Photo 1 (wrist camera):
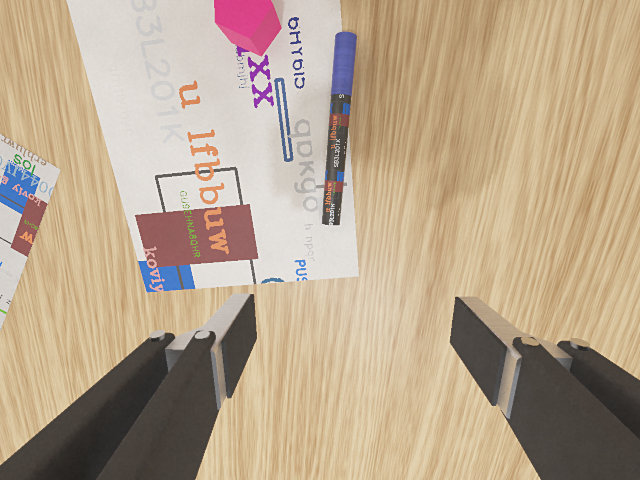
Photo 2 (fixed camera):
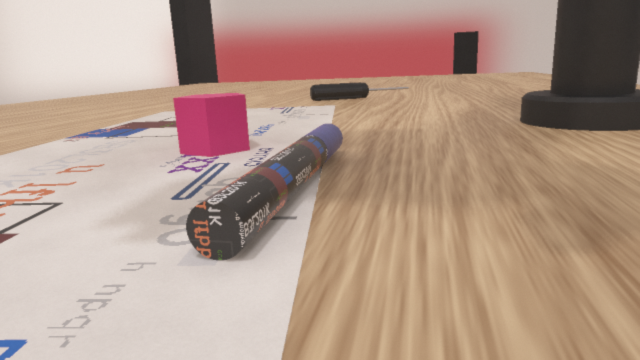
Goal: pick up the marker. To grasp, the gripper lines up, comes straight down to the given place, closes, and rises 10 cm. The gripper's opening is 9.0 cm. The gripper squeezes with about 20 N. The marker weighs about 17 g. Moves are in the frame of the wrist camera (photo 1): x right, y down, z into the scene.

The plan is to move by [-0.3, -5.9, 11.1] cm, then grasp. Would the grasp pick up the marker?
Yes.

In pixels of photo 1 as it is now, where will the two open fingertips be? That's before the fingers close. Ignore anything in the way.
[281, 213] and [387, 213]

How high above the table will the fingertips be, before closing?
0.7 cm
